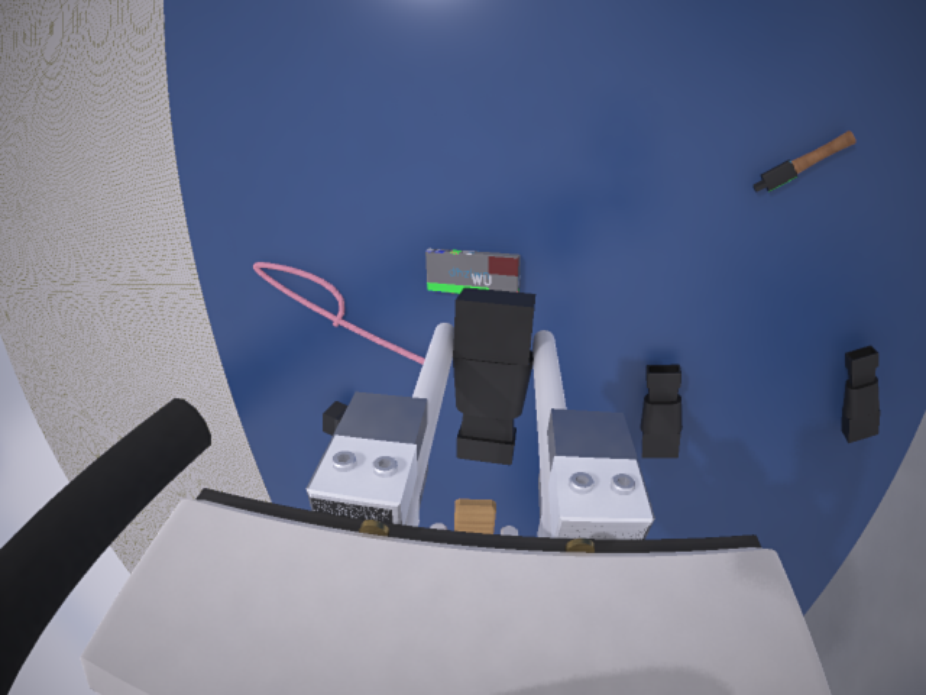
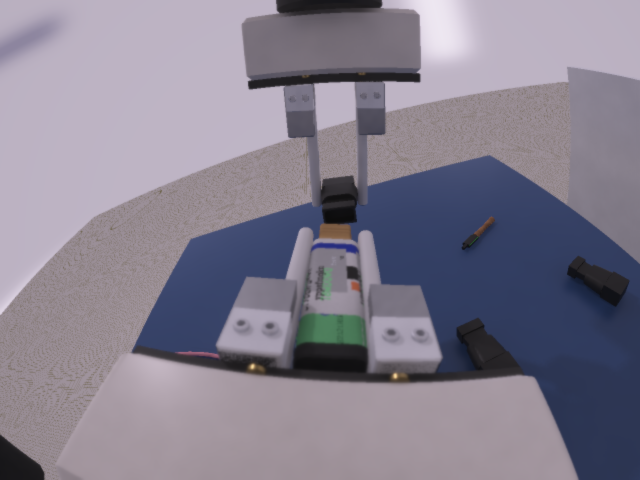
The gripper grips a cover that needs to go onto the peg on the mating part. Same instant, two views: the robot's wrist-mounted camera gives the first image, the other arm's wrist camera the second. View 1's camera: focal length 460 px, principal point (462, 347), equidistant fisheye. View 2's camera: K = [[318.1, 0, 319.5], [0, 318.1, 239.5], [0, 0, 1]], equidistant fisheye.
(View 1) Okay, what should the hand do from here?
Twist the cover 10° counterclockwise, as seen from its back end. Shift the cover 2 mm left and 2 mm closer to the camera. Then push it straight on.
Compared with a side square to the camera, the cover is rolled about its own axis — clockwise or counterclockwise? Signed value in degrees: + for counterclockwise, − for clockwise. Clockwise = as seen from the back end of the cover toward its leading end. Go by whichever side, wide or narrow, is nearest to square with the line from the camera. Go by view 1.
-5
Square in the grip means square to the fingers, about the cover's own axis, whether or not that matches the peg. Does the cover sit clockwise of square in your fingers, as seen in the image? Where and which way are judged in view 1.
Yes
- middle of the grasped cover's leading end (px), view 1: (485, 453)
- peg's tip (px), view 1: (475, 502)
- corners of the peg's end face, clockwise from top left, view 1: (459, 498), (491, 499), (492, 506), (459, 505)
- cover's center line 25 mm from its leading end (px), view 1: (490, 394)
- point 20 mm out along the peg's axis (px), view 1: (478, 462)
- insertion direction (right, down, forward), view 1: [-0.04, 0.92, 0.39]
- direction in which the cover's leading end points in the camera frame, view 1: [-0.04, 0.92, 0.40]
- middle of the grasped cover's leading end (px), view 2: (339, 215)
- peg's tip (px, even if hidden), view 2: (335, 228)
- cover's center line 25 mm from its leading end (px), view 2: (339, 201)
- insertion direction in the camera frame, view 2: [-0.05, 0.45, -0.89]
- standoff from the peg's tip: 23 mm
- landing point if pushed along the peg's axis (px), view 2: (339, 232)
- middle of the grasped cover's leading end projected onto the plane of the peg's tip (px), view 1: (482, 499)
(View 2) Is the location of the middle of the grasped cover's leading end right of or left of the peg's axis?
right
